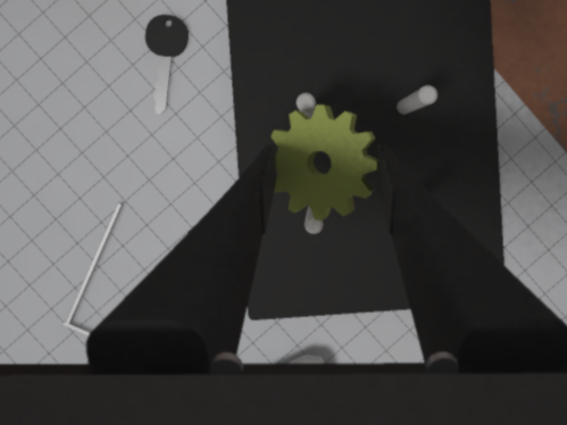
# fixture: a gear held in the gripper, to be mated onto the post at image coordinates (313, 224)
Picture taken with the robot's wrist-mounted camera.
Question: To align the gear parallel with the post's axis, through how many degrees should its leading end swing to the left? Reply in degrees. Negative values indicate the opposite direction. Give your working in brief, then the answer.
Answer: Leading end at (325, 161)
10 mm back along its center line: (318, 163)
If it were straight, that would be at (325, 162)
The difference has a component of 7.1 px to the left
At about 2.56 px/mm, that's 7.1 / 2.56 = 2.8 mm
Its tail end leans asin(2.8 / 10) = 16° that way, so its leading end points to the right
Answer: 16
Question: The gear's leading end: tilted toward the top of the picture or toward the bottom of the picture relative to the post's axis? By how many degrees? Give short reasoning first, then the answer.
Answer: Leading end at (325, 161)
10 mm back along its center line: (318, 163)
If it were straight, that would be at (325, 162)
The difference has a component of 1.1 px toward the bottom of the picture
At about 2.56 px/mm, that's 1.1 / 2.56 = 0.4 mm
Its tail end leans asin(0.4 / 10) = 2° that way, so its leading end points toward the top of the picture
Answer: 2° up
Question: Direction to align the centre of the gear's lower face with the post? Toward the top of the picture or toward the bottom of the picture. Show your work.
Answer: Leading end at (325, 161), post at (313, 224)
Gap along the axis ≈ 6.6 mm
Pushed straight on, it lands at (325, 161)
Its miss has a component of 63.5 px toward the top of the picture
Scale that way ≈ 2.34 px/mm
Offset = 63.5 / 2.34 = 27.1 mm
Answer: Down
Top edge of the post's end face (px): (313, 218)
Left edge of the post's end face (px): (307, 224)
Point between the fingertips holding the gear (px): (326, 163)
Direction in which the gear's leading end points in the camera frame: [0.26, -0.07, 0.96]
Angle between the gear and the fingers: 23°
